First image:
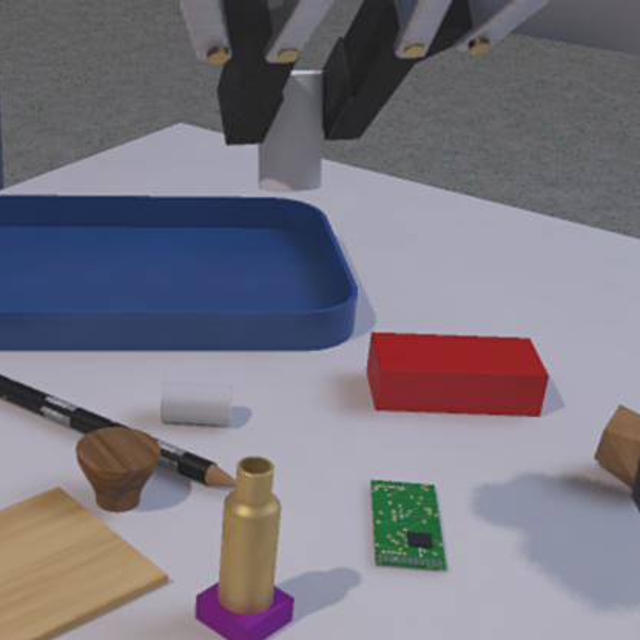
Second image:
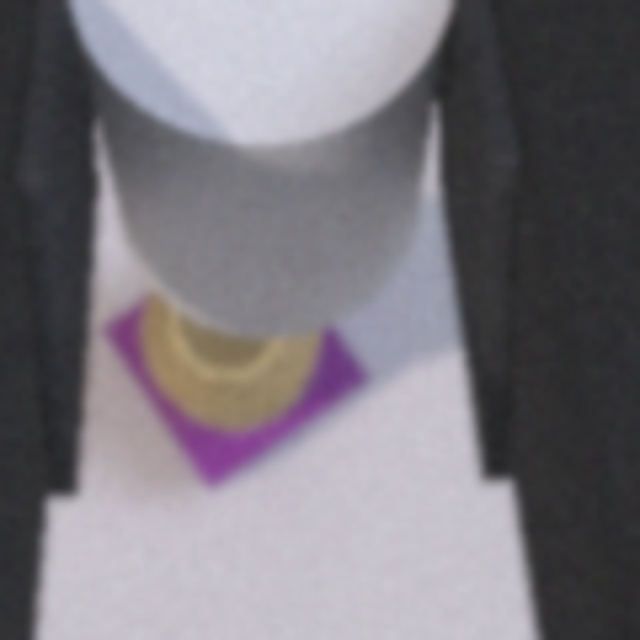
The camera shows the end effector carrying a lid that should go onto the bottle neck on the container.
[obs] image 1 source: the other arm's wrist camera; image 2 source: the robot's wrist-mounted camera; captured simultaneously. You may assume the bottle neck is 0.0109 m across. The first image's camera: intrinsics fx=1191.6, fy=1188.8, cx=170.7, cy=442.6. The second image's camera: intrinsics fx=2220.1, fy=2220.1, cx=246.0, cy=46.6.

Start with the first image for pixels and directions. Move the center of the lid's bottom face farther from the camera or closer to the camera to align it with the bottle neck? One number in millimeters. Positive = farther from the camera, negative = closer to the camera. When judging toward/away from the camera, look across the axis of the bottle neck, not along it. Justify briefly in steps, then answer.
Lower end at (289, 187), bottle neck at (255, 465)
Gap along the axis ≈ 83.9 mm
Pushed straight on, it lands at (266, 463)
Its miss has a component of 2.7 px farther from the camera
Scale that way ≈ 1.86 px/mm
Offset = 2.7 / 1.86 = 1.5 mm
Answer: -1.5
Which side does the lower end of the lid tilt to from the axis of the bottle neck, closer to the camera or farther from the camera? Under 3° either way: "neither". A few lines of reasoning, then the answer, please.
Lower end at (289, 187)
20 mm back along its center line: (290, 105)
If it were straight, that would be at (296, 108)
The difference has a component of 4.7 px farther from the camera
At about 1.16 px/mm, that's 4.7 / 1.16 = 4.1 mm
Its upper end leans asin(4.1 / 20) = 12° that way, so its lower end points closer to the camera
Answer: Closer
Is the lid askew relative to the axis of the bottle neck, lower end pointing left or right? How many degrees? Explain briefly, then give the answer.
Lower end at (289, 187)
20 mm back along its center line: (290, 105)
If it were straight, that would be at (296, 108)
The difference has a component of 6.1 px left
At about 4.07 px/mm, that's 6.1 / 4.07 = 1.5 mm
Its upper end leans asin(1.5 / 20) = 4° that way, so its lower end points right
Answer: 4° right
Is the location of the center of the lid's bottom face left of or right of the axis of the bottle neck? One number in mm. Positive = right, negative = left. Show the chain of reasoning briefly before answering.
Lower end at (289, 187), bottle neck at (255, 465)
Gap along the axis ≈ 83.9 mm
Pushed straight on, it lands at (266, 463)
Its miss has a component of 10.7 px right
Scale that way ≈ 3.45 px/mm
Offset = 10.7 / 3.45 = 3.1 mm
Answer: +3.1
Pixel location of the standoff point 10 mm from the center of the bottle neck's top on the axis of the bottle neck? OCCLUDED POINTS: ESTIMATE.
(257, 436)
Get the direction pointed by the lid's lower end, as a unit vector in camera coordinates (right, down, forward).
[0.03, 0.94, 0.34]
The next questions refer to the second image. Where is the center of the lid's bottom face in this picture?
(269, 194)
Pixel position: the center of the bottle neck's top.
(228, 321)
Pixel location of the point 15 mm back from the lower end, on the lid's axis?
(265, 84)
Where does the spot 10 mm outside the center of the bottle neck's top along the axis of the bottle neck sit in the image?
(226, 312)
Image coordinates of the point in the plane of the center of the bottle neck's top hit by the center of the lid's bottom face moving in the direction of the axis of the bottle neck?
(266, 315)
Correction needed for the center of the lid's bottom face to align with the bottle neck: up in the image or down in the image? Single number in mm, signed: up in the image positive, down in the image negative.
-0.5
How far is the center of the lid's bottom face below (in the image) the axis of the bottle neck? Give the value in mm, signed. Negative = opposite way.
-0.5
